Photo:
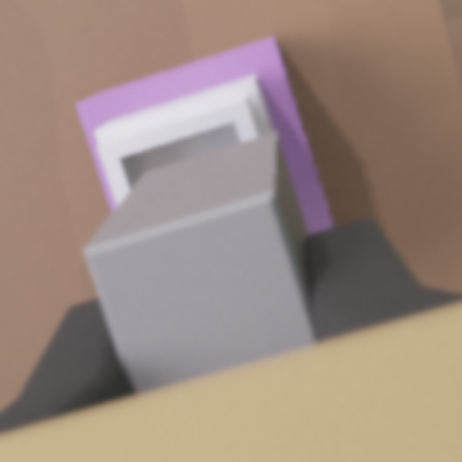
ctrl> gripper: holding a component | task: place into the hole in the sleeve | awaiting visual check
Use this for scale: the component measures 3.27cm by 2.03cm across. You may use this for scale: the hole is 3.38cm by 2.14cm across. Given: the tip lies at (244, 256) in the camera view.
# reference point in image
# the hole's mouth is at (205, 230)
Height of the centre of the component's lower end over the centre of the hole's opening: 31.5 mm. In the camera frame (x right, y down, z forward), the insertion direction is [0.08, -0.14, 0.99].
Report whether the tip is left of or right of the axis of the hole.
Right

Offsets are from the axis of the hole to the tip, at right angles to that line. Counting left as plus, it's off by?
-7.8 mm

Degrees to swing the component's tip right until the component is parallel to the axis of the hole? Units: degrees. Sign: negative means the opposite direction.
0.0

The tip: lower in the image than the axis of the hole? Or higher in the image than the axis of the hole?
Higher

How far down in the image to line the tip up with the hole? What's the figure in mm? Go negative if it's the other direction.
2.7

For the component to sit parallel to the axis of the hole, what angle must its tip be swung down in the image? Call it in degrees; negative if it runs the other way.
0.0

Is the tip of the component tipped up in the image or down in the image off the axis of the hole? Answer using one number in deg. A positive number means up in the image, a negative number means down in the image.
0.0
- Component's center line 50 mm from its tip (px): (228, 365)
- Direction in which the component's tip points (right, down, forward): [0.08, -0.14, 0.99]
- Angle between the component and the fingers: 6.1°
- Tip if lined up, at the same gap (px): (191, 273)
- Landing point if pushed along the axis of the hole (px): (250, 215)
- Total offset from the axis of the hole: 8.2 mm
